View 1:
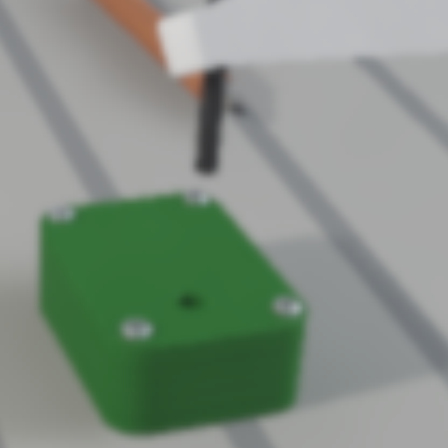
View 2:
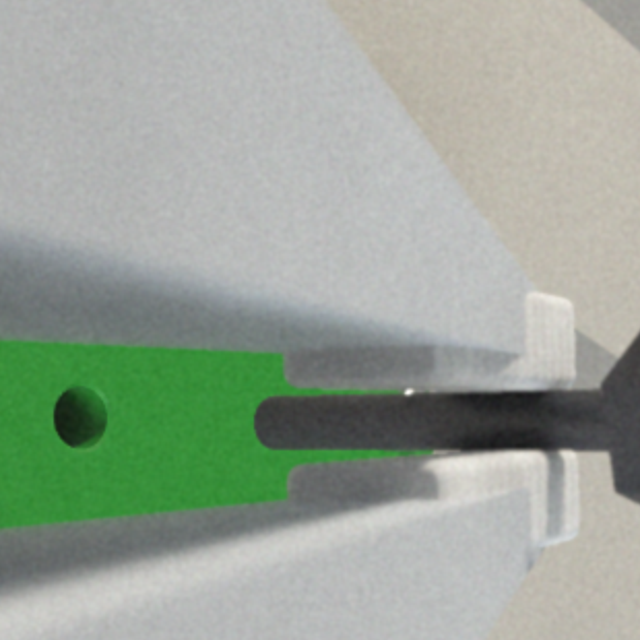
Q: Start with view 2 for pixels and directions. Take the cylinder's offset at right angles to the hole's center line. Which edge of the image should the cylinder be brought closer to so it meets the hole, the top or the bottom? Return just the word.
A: top
